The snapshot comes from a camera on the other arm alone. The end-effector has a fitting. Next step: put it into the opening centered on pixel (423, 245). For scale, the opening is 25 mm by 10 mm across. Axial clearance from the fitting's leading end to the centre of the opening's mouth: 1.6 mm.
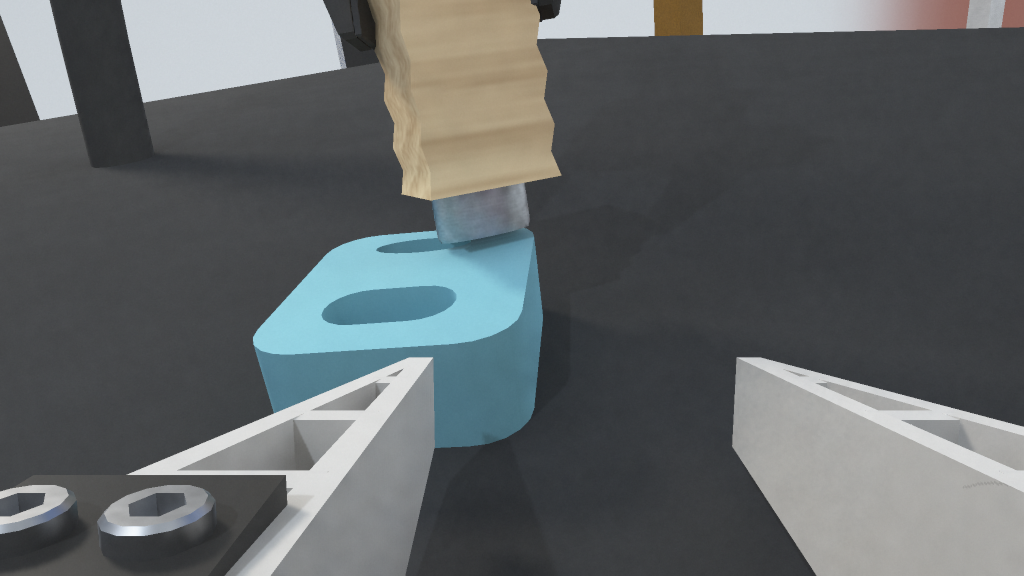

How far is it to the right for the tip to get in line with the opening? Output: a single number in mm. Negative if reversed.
-16.1

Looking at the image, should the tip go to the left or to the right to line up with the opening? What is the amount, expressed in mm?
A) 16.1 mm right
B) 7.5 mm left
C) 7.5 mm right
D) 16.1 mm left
D

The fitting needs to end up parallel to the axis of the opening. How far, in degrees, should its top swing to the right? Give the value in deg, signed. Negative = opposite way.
0.9

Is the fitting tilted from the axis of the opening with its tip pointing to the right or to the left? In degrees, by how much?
0.9° right

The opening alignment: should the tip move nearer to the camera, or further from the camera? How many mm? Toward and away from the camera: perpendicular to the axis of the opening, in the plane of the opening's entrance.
3.6 mm further

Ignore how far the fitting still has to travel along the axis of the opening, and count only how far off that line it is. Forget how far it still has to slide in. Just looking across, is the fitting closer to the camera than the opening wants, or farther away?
closer

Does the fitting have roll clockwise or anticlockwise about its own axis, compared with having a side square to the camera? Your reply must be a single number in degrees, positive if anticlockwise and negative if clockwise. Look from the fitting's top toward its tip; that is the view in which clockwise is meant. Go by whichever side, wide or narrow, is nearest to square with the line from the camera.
17.9

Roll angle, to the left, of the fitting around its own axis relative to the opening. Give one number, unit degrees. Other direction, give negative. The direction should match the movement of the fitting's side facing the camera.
-27.6

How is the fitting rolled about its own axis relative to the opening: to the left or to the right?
right

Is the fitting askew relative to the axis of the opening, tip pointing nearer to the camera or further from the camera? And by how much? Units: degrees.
9.4° nearer

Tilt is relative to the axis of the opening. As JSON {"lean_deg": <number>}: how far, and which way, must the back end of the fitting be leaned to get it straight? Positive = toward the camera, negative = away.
{"lean_deg": 9.4}

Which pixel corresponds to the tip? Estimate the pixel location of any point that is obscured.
(485, 234)

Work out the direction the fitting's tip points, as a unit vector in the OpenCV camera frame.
[0.15, 0.96, 0.24]

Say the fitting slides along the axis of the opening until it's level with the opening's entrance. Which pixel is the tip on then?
(486, 240)
